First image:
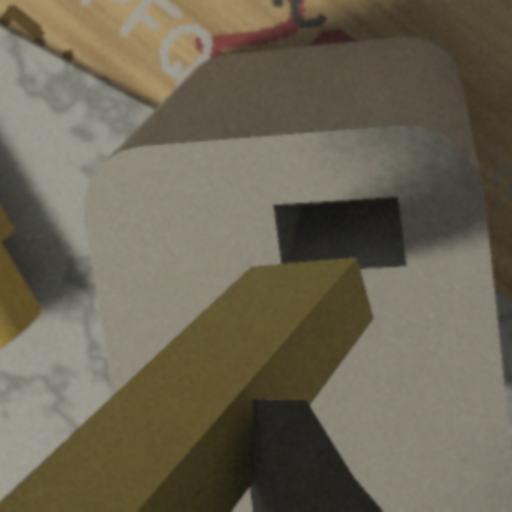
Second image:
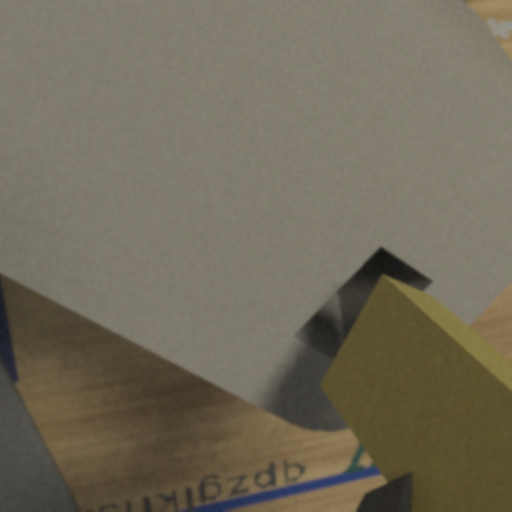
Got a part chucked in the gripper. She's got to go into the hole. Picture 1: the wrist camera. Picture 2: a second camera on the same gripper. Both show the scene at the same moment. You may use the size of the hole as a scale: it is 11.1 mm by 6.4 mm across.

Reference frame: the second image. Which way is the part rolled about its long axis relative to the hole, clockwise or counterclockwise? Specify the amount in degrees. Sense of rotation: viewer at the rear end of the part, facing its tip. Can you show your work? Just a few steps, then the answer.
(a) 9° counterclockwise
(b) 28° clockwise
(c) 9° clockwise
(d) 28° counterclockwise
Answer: Across its tip, its midline runs from (347, 394) to (407, 285)
Matched to the hole, that would run from (339, 391) to (415, 289)
So it's rolled about 9° counterclockwise
=> a
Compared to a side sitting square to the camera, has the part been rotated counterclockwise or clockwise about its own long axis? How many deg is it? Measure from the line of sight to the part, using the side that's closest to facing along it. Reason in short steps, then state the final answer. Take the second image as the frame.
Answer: Across its tip, its midline runs from (347, 394) to (407, 285)
Square to the camera, that would run from (330, 383) to (423, 296)
So it's rolled about 22° counterclockwise
=> 22° counterclockwise
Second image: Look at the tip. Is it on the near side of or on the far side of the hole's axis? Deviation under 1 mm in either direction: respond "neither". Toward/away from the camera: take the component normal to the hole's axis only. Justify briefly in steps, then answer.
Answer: The second image: tip at (378, 339), hole at (364, 308)
The first image: tip at (310, 291), hole at (339, 235)
Let g be the gap along the axis, d the offset away from the second image's camera, and s the offset to the right in the second image
s ≈ 0.6 mm
In the second image it looks 2.7 mm out along the axis: 0.56 g + 0.83 d = 2.7
In the first image it looks 4.9 mm out along the axis: 0.38 g - 0.86 d - 0.34 s = 4.9
Solving: g = 8.2 mm, d = -2.3 mm
=> near side
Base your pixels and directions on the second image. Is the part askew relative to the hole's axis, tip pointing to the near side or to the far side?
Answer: far side
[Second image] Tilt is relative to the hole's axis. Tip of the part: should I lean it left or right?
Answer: Right.
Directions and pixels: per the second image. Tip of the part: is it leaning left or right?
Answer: Left.
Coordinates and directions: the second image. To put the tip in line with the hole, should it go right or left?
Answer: left
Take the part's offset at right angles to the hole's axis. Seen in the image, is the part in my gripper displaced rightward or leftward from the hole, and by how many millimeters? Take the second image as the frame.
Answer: Rightward, 0.6 mm
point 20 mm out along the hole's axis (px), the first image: (318, 343)
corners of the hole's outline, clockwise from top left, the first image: (273, 204), (398, 196), (406, 266), (282, 272)
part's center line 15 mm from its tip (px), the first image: (224, 387)
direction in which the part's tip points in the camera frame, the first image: [0.48, -0.19, 0.86]
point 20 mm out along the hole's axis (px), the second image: (392, 461)
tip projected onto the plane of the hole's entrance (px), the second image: (367, 285)
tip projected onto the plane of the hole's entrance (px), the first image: (319, 251)
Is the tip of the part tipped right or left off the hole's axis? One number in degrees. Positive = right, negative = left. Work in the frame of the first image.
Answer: 16
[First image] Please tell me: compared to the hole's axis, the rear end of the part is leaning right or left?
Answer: left
